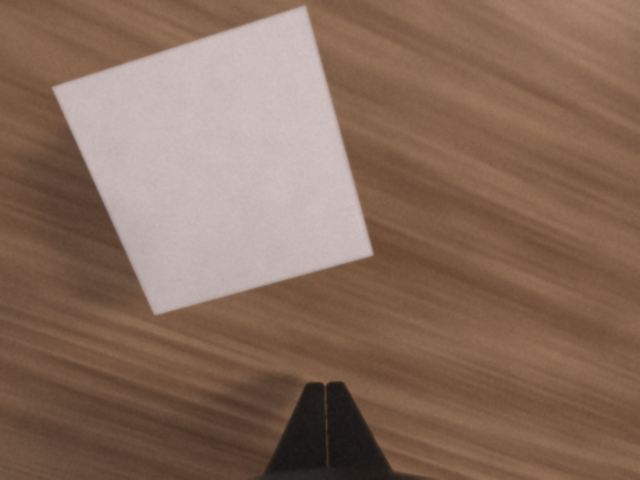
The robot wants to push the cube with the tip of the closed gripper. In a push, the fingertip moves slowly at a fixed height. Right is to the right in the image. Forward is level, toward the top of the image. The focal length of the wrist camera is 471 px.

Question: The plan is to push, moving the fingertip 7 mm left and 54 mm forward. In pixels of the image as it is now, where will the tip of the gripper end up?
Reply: [289, 158]

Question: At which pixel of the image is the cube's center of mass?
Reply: [240, 157]

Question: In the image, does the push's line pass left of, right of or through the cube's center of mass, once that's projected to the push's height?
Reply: Right of it

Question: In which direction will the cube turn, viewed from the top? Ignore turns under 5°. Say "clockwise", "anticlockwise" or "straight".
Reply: anticlockwise

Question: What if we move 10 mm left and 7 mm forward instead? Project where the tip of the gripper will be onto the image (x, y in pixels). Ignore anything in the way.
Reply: [280, 367]
